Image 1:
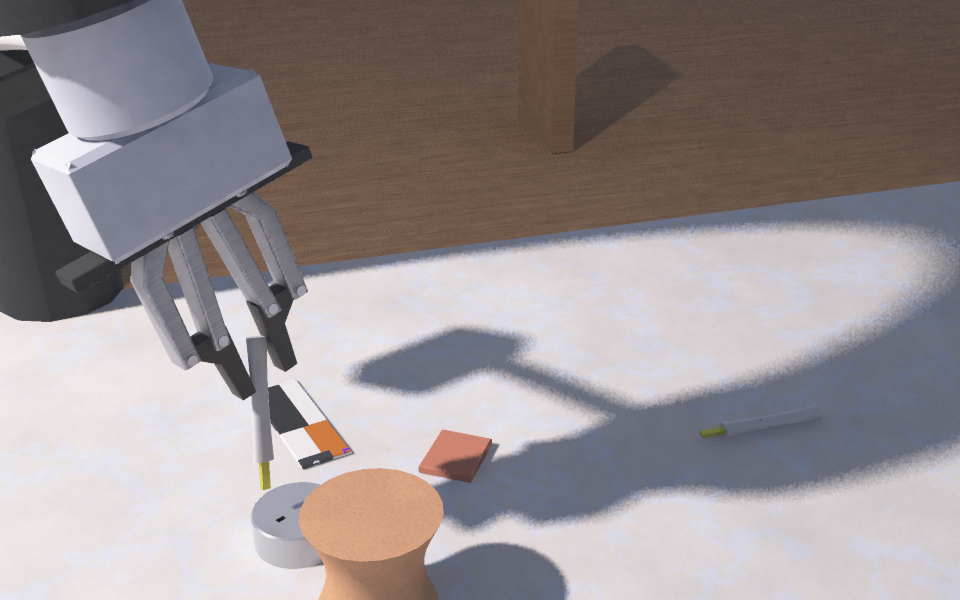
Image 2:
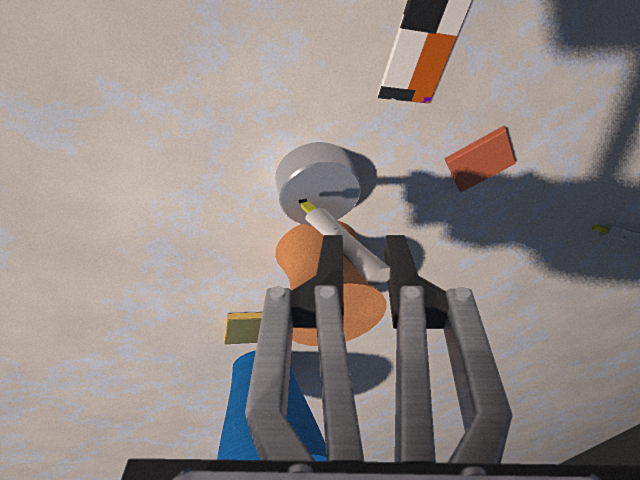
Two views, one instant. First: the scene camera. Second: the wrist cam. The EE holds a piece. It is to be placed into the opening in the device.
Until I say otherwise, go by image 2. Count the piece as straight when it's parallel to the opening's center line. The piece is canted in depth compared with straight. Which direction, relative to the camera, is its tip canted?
Away from the camera
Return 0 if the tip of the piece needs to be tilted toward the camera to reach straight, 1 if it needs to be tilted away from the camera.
0
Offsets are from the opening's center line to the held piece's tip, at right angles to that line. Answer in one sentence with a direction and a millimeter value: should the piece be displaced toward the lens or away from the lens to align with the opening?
It should be displaced 8.7 mm away from the lens.
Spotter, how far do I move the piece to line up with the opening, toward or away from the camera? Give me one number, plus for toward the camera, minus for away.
-8.7 mm
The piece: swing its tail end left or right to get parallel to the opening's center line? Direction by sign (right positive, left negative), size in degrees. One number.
-16
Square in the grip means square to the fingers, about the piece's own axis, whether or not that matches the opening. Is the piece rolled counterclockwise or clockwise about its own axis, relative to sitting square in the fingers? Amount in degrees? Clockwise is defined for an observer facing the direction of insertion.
Can't tell exactly from this view: somewhere between 3 deg counterclockwise and 37 deg counterclockwise. A closer look or another angle would help.
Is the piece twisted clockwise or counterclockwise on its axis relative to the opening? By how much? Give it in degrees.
Hard to tell from this view: somewhere between 22 deg clockwise and 11 deg counterclockwise. I'd look again from closer, or from another side.
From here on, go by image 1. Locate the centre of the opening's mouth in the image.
[280, 519]
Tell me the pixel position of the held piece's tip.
[265, 488]
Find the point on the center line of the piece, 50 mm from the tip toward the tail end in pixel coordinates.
[258, 375]
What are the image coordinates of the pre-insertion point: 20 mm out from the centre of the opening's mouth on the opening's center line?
[276, 482]
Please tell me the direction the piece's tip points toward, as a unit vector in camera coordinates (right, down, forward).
[0.04, 0.99, 0.11]
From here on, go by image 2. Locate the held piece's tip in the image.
[304, 204]
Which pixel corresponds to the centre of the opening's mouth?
[302, 200]
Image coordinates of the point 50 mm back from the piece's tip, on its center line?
[356, 253]
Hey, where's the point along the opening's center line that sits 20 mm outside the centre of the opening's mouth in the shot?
[310, 230]
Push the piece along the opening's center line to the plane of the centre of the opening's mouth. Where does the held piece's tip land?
[300, 187]
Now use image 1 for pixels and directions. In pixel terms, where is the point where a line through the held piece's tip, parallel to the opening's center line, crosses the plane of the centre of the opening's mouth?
[268, 510]
